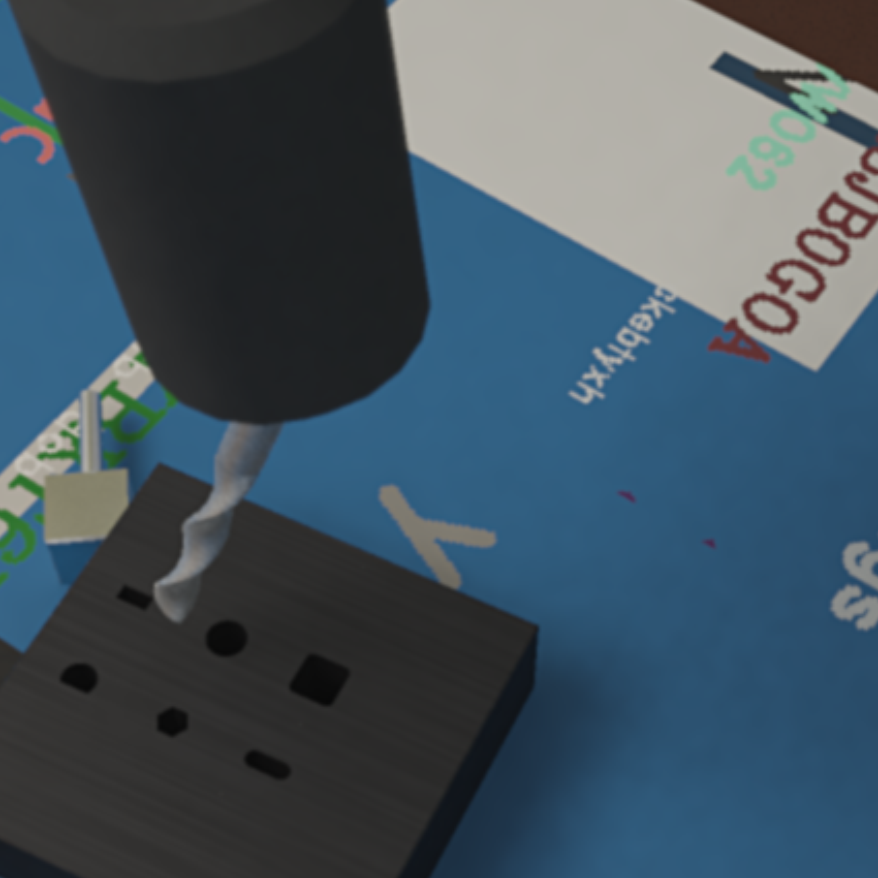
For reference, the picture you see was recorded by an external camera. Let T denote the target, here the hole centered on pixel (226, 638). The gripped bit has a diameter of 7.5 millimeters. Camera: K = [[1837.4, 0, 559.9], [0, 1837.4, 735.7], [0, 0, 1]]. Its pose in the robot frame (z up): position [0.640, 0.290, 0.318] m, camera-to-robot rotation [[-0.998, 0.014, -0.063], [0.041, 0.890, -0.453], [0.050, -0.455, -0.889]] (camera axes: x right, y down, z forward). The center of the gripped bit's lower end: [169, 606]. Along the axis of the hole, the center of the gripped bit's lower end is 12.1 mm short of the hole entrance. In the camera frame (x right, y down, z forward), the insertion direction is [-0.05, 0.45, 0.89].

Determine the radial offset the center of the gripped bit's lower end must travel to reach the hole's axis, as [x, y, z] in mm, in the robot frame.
[-8.7, -0.3, 0.0]
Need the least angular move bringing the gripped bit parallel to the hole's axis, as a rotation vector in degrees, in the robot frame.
[-5, 23, 0]
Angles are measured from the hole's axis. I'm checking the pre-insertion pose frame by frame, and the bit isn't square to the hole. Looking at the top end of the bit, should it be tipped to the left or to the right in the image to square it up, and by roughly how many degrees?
To the left, about 23°
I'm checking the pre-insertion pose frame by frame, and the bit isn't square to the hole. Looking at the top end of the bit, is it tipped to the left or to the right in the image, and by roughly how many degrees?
To the right, about 23°
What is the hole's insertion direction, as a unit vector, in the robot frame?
[0.00, 0.00, -1.00]
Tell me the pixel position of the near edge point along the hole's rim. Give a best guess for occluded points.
[231, 656]
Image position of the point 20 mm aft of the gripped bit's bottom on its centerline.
[200, 541]
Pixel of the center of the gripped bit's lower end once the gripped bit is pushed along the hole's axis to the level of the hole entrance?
[178, 640]
